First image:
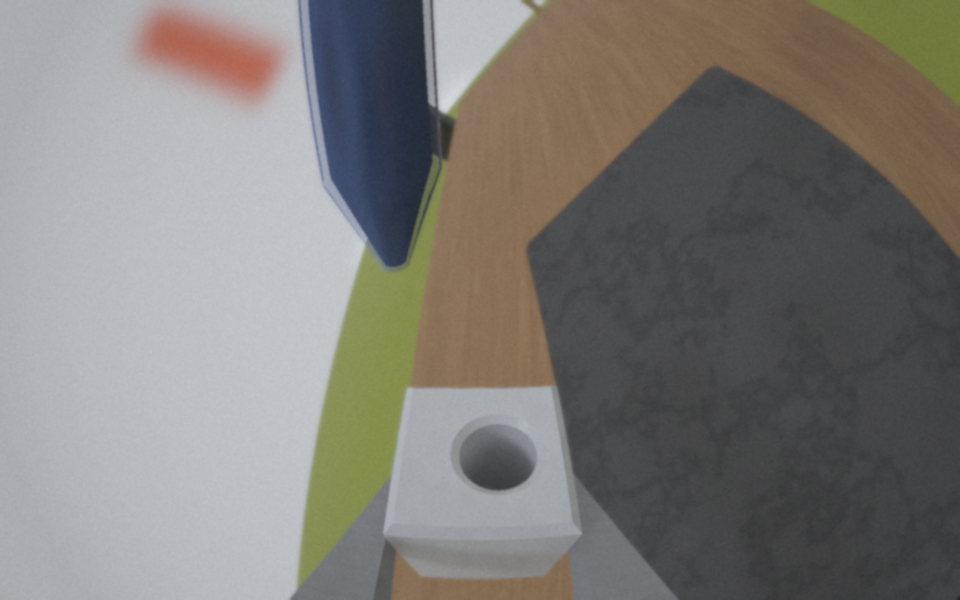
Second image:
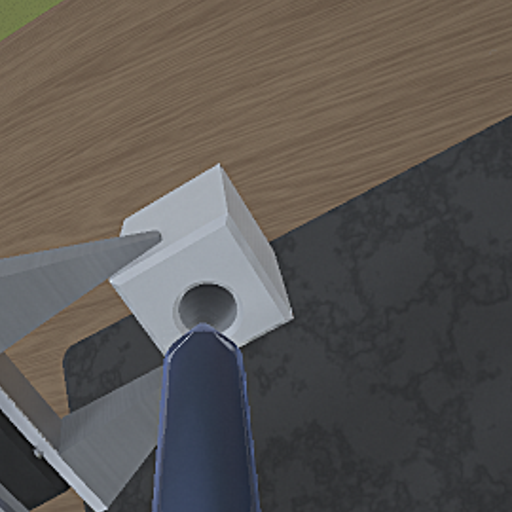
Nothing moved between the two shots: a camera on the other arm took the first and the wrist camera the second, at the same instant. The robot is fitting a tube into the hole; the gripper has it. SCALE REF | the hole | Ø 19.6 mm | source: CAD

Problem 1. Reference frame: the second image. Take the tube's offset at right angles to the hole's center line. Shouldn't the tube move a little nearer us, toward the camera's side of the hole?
No
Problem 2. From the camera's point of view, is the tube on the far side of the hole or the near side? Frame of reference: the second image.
The near side
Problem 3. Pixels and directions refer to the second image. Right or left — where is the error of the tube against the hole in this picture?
Left
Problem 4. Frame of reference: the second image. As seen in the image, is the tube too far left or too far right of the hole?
Too far left
